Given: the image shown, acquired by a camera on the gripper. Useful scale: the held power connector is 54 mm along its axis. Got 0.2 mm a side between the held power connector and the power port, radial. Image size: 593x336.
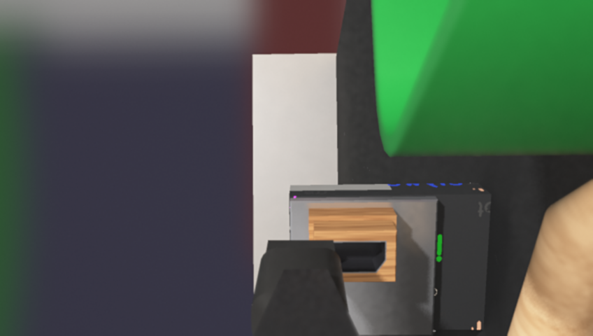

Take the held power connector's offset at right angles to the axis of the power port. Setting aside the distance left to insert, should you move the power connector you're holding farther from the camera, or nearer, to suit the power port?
Farther

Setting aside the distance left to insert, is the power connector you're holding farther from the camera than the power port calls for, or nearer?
Nearer

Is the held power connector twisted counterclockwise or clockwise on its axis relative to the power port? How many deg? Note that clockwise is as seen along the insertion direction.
clockwise, 0.4°

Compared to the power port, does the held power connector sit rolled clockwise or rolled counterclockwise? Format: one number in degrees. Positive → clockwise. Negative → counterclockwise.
0.4

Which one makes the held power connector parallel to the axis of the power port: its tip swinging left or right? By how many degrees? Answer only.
right, 0.2°

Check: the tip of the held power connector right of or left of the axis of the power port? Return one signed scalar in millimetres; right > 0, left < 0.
-20.6

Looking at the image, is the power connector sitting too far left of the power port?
Yes

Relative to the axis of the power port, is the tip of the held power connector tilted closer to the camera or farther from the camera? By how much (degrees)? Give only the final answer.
closer, 0.3°

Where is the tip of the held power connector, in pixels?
(300, 255)

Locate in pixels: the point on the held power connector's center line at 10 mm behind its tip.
(300, 266)

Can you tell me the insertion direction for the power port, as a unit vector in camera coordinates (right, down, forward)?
[0.01, -0.21, 0.98]

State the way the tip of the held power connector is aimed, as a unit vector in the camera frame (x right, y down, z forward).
[0.01, -0.22, 0.98]

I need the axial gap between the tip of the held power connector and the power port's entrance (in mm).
20.3 mm

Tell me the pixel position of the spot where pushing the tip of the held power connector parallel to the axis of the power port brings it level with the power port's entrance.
(301, 237)

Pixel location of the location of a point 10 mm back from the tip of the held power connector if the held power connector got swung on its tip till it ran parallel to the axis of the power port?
(300, 266)

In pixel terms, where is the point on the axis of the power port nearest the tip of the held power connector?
(359, 277)
